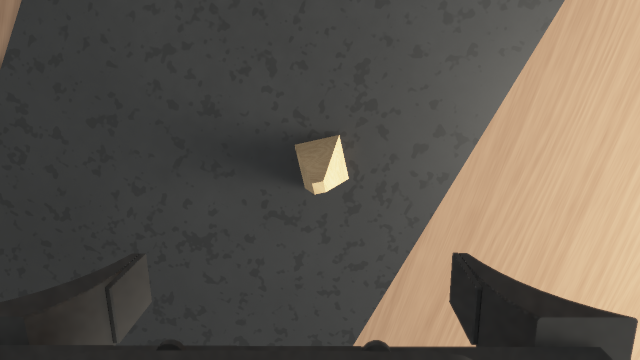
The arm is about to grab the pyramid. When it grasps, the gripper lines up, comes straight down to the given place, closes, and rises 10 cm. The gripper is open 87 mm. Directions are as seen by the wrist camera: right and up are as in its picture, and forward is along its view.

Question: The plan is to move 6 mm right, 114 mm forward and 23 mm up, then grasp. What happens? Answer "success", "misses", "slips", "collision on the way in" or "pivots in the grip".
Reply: success

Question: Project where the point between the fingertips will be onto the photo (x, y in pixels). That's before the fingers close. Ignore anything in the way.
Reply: (319, 189)

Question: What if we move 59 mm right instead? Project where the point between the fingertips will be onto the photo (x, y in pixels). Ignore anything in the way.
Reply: (502, 277)

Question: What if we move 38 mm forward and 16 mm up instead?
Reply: (303, 212)
